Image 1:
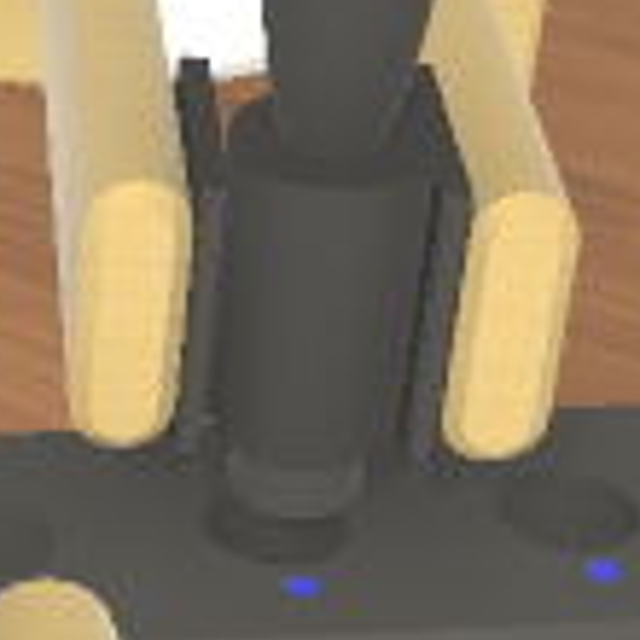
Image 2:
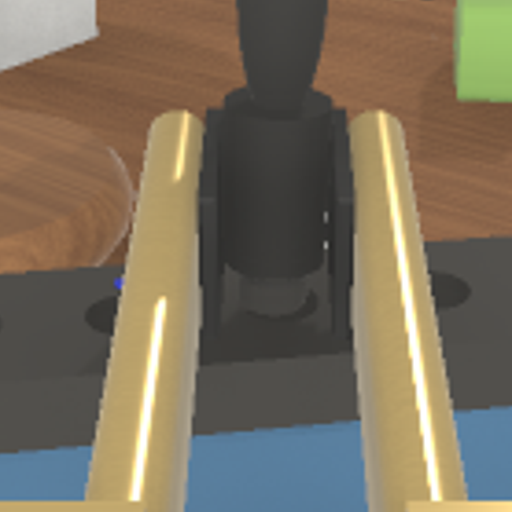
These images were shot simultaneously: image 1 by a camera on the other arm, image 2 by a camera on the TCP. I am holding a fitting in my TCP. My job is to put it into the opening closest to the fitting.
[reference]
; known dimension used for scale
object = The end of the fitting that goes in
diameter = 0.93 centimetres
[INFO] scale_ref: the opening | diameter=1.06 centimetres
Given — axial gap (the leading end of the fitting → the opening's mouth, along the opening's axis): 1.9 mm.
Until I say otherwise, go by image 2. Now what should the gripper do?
Swing the fitting's top 2.8 degrees nearer to the camera, pivoting on its bottom. Move the fitting 1 mm to the right and 3 mm further from the camera. Then push it straight in.
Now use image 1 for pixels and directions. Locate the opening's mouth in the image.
[276, 524]
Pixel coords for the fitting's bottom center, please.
[293, 483]
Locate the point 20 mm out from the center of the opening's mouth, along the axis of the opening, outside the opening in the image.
[309, 283]
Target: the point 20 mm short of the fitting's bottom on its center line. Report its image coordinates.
[319, 247]
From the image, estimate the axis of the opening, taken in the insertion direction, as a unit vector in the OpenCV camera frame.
[0.01, 0.80, 0.61]
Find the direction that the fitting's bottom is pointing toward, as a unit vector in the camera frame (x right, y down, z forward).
[0.05, 0.77, 0.64]
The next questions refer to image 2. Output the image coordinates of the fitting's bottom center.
[272, 300]
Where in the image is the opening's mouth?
[280, 301]
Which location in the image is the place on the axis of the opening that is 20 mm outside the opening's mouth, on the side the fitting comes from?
[281, 171]
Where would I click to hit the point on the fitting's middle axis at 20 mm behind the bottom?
[276, 164]
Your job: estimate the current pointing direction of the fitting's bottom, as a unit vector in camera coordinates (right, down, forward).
[-0.03, 0.92, 0.39]
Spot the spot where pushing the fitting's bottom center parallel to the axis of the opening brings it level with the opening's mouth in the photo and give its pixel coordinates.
[272, 312]
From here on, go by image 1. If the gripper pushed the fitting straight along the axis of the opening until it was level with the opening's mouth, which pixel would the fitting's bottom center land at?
[290, 505]
